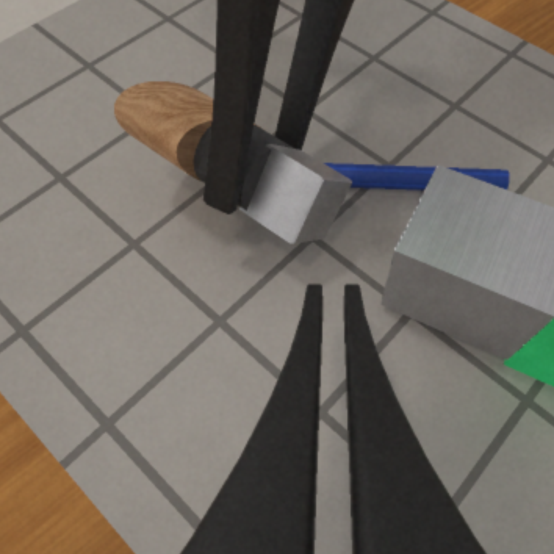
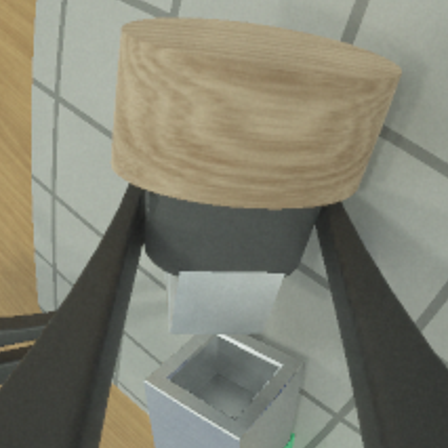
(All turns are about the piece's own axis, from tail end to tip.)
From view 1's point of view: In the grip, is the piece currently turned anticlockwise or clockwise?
Clockwise

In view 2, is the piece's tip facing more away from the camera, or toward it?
Away

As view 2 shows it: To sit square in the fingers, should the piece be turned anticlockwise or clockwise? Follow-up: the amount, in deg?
9° clockwise

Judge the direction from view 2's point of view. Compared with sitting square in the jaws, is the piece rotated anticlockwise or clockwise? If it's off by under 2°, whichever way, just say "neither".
Anticlockwise

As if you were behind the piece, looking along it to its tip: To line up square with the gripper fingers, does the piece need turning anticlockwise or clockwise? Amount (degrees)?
9° clockwise
